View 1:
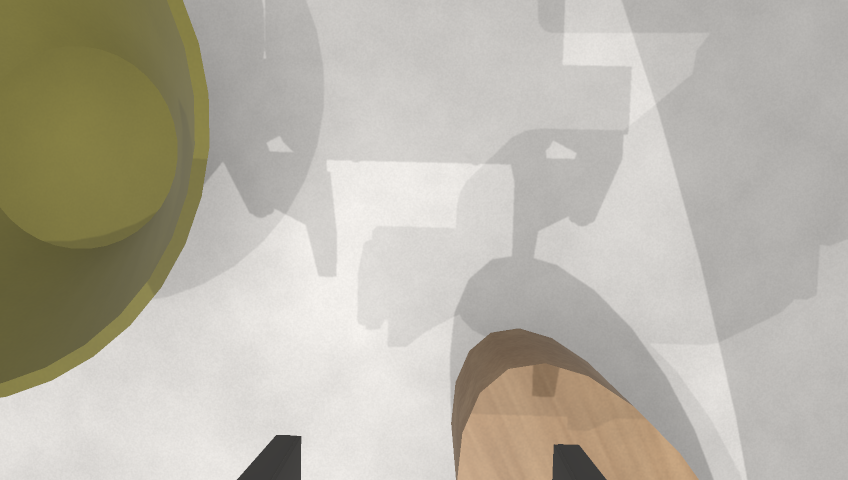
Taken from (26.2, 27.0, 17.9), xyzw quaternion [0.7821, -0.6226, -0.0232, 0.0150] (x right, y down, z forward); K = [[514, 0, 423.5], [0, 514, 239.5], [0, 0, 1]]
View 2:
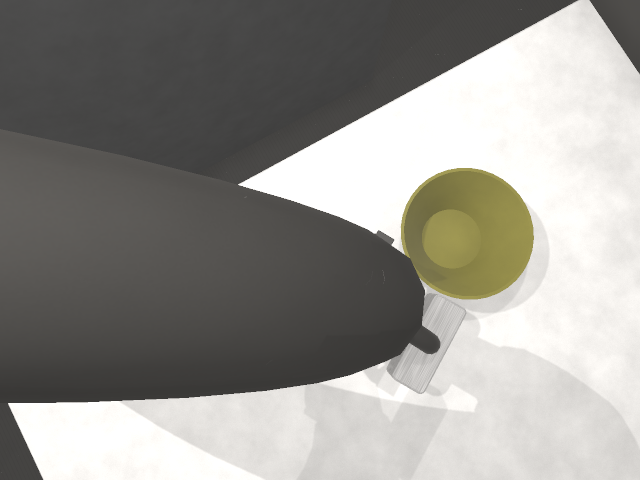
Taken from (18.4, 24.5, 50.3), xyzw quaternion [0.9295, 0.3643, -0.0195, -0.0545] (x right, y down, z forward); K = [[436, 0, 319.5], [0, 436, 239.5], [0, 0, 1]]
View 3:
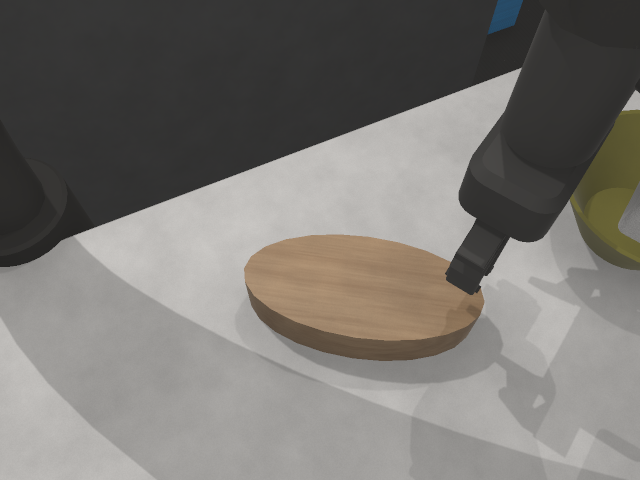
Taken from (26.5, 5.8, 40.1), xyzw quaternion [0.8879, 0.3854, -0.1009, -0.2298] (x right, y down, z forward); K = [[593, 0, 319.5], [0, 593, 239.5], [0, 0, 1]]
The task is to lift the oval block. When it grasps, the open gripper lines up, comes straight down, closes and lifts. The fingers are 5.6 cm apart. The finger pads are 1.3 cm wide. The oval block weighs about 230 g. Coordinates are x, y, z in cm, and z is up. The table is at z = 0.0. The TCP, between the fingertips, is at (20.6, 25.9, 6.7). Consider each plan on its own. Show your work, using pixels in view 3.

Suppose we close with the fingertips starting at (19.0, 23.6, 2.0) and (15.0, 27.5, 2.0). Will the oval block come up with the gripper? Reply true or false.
Open fingertips: (433, 284) and (427, 216)
Their height above the table: 2.0 cm
Way in: a finger hits the oval block at (429, 271).
Answer: false

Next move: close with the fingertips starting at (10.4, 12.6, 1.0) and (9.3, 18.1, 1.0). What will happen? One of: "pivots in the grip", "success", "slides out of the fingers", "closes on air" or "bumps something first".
Open fingertips: (237, 306) and (284, 250)
Their height above the table: 1.0 cm
Way in: clear.
The fingers overlap it by 3.3 cm from their tips.
They meet a corner or a slope.
That's too steep for friction to hold.
Answer: slides out of the fingers
